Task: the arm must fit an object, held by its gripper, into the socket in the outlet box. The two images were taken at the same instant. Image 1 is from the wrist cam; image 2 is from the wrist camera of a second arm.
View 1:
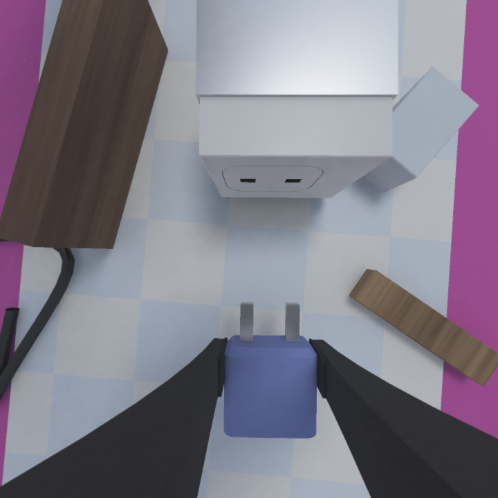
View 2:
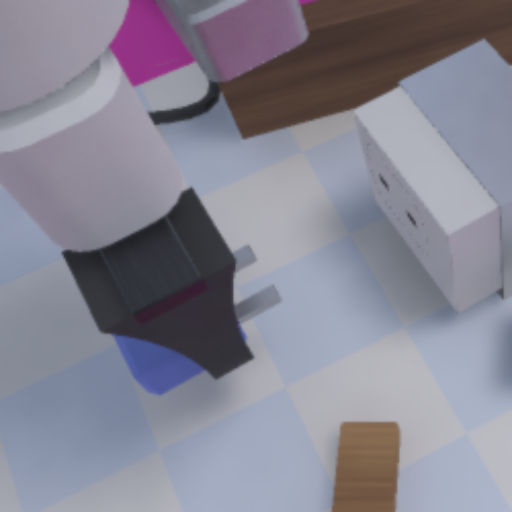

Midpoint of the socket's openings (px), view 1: (270, 180)
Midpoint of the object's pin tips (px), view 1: (269, 302)
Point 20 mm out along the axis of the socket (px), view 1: (270, 221)
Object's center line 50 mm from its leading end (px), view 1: (268, 406)
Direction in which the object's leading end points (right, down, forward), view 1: [0.01, -1.00, 0.01]
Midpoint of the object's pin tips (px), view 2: (265, 272)
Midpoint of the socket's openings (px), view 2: (397, 200)
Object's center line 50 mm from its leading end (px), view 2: (145, 337)
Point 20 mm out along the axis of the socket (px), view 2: (354, 223)
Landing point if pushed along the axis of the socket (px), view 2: (397, 200)
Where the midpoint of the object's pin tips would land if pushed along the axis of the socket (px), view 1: (270, 180)
